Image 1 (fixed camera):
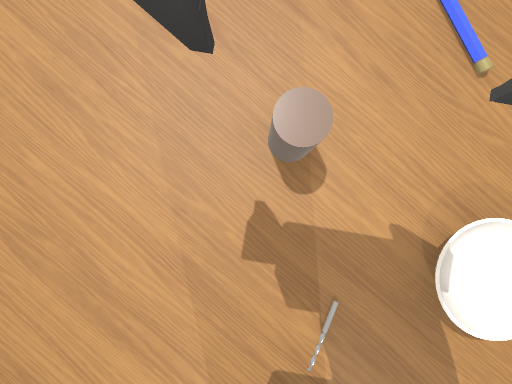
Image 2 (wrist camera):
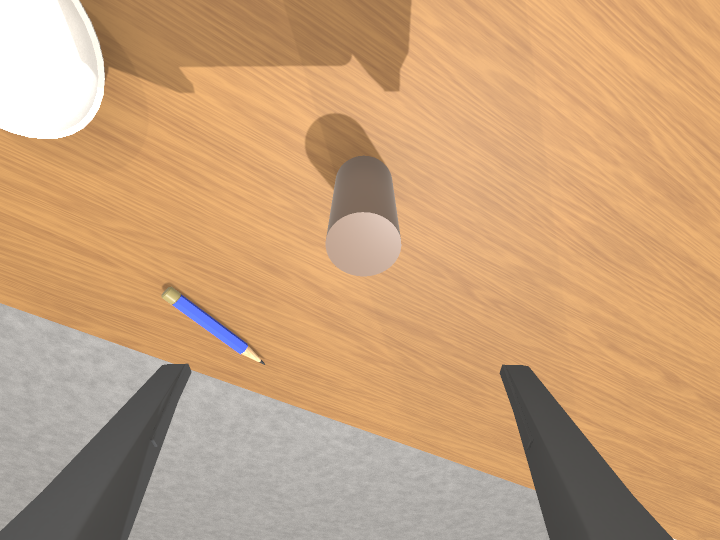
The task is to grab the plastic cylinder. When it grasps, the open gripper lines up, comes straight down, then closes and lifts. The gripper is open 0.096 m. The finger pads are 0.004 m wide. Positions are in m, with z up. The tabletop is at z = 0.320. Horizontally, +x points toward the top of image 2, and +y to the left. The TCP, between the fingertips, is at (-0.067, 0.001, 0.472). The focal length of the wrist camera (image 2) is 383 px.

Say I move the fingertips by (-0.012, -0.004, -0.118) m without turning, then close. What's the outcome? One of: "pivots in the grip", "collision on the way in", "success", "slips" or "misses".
success

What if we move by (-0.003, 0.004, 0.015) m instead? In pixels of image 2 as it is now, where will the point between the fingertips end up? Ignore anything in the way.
(328, 418)

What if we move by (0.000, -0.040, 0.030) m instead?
(502, 465)

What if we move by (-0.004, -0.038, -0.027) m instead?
(448, 317)

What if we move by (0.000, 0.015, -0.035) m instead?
(310, 295)

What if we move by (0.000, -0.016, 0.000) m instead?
(397, 368)

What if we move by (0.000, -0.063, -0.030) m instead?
(519, 306)

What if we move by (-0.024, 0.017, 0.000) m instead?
(298, 413)
